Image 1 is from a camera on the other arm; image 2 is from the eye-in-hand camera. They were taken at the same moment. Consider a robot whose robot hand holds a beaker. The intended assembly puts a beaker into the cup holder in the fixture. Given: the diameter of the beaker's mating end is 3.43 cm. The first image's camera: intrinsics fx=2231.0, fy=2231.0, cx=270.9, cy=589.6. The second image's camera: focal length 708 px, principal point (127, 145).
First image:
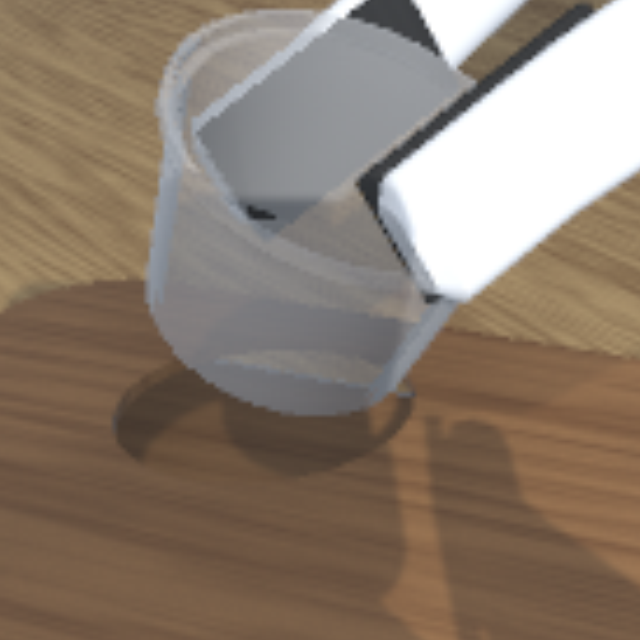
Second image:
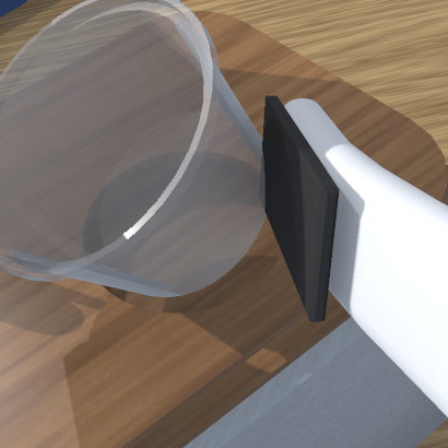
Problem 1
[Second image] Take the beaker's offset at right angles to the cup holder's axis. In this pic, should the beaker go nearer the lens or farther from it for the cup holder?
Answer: Farther
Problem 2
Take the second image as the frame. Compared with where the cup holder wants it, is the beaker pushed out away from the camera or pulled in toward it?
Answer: Pulled in
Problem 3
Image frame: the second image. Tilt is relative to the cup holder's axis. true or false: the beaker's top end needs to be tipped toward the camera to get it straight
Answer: false
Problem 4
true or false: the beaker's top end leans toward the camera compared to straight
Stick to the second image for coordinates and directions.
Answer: true
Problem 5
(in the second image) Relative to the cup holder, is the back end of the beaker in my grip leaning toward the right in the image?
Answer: No
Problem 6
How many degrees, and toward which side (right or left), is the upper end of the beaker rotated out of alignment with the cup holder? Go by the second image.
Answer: 26° to the left
